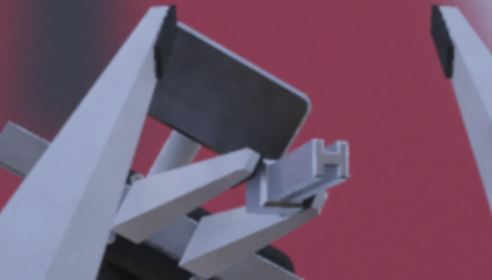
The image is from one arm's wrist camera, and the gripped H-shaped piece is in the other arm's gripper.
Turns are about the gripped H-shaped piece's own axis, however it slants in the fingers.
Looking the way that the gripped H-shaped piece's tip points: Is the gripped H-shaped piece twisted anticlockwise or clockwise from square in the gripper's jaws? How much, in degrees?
clockwise, 25°
